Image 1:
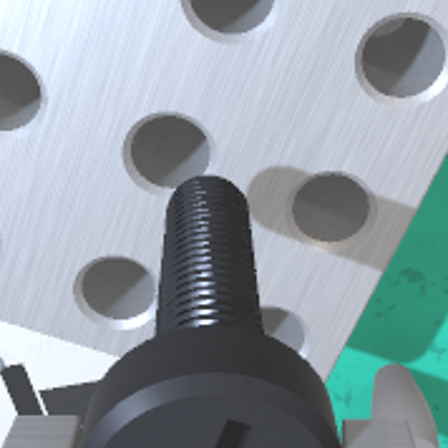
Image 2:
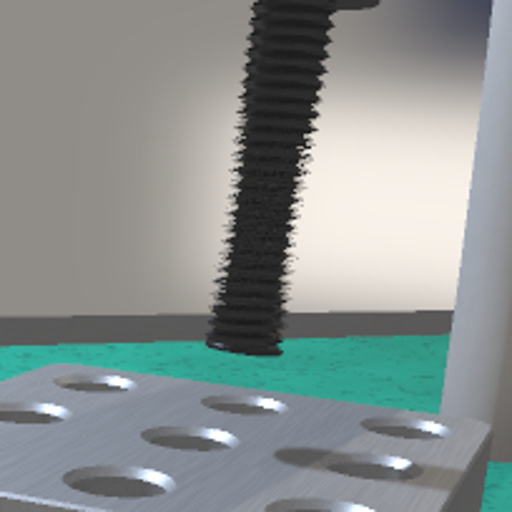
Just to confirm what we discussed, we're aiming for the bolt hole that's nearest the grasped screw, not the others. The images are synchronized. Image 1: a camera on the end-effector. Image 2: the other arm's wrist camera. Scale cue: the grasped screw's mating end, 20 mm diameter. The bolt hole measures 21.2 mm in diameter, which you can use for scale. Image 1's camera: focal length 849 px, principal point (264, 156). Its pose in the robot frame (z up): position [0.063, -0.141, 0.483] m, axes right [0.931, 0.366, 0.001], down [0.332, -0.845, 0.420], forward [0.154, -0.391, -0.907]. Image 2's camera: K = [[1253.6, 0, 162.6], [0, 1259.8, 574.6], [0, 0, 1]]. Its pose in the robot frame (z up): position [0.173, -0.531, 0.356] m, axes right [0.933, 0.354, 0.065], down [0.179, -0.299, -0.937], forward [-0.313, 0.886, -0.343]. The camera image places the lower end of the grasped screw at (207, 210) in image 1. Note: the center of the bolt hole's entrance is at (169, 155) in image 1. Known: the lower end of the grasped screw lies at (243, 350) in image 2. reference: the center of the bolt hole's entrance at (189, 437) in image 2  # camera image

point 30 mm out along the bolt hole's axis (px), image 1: (156, 210)
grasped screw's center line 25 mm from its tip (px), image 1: (208, 260)
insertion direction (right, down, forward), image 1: [0.00, -0.42, 0.91]
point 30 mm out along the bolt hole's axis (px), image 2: (198, 317)
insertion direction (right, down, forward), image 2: [-0.06, 0.94, 0.34]
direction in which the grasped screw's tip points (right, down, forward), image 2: [-0.13, 0.95, 0.28]
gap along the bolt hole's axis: 23.3 mm
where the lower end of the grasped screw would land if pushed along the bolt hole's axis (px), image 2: (235, 444)
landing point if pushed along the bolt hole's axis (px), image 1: (212, 168)
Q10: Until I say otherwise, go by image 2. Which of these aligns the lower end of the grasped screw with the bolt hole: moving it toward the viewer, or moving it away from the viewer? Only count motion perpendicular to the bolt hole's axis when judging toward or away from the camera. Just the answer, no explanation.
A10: away
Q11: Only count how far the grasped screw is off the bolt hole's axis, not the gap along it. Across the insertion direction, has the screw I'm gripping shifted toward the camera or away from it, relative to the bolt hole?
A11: It has shifted toward the camera.
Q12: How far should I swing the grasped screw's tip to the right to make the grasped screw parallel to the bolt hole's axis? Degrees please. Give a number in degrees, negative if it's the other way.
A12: 4
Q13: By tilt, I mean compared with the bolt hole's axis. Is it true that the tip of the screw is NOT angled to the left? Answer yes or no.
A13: no
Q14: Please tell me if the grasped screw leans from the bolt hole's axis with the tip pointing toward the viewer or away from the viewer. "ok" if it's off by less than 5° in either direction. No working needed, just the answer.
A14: ok
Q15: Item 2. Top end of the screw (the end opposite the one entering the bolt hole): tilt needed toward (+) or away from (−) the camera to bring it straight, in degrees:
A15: 4°
